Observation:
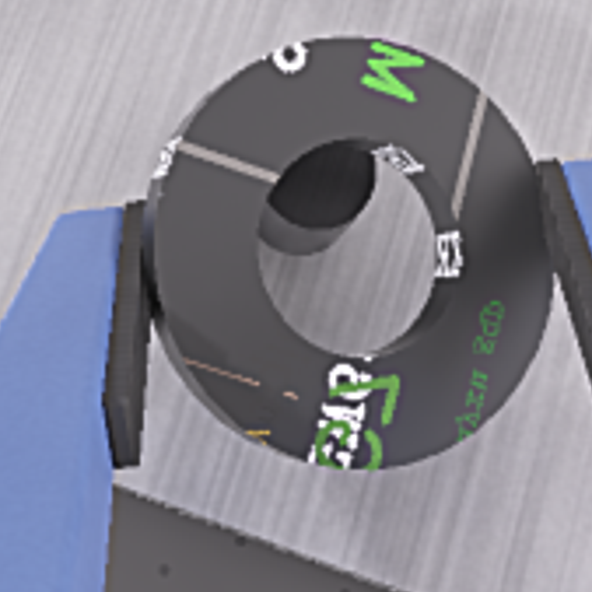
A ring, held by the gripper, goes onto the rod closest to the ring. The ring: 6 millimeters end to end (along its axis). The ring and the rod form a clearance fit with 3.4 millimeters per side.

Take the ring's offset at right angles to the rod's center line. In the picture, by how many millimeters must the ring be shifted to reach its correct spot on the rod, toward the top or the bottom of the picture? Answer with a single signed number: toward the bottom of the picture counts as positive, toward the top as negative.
-10.3 mm
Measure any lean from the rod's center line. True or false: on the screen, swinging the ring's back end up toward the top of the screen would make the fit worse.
False
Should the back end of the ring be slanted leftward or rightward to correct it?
It should be slanted leftward.
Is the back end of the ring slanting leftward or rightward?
It slants rightward.
